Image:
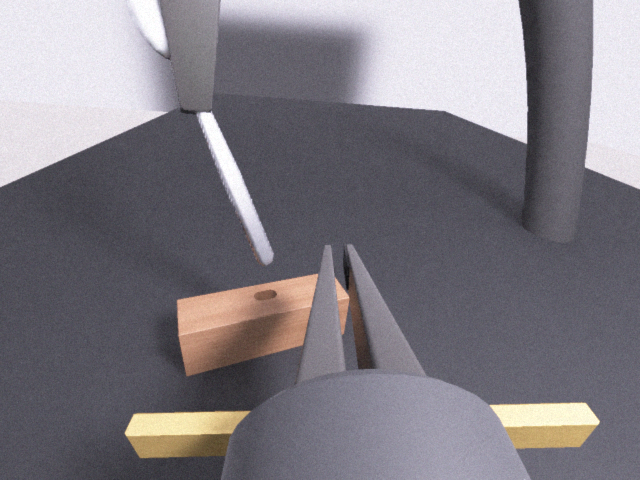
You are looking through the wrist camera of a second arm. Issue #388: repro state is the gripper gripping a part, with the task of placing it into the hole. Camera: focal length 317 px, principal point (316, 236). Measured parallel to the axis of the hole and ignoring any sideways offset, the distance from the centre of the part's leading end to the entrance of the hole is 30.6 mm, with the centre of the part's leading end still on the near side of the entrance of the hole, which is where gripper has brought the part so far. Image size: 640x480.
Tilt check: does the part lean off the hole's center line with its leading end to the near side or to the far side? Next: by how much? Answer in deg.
9 deg to the near side
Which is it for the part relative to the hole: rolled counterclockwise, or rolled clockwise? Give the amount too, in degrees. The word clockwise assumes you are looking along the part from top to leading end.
18 deg counterclockwise
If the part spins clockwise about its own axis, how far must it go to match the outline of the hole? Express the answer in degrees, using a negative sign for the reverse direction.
18
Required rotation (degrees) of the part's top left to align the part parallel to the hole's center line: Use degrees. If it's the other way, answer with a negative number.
-21
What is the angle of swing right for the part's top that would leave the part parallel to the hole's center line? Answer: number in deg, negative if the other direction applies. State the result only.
21
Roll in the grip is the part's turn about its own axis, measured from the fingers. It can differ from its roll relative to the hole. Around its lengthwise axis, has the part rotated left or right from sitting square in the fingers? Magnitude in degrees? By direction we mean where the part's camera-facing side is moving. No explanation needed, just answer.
14 deg right
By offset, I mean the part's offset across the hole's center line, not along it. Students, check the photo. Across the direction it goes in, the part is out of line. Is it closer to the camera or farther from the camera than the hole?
Closer
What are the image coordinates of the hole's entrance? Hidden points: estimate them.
(265, 295)
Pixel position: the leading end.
(267, 263)
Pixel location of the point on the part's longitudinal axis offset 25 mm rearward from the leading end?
(253, 228)
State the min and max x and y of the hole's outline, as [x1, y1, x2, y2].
[254, 289, 276, 300]
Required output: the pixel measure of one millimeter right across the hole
1.5
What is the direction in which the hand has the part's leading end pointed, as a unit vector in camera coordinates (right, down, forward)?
[0.30, 0.87, 0.39]
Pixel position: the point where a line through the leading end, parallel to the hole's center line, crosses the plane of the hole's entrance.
(267, 300)
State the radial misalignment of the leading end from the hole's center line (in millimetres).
5.6
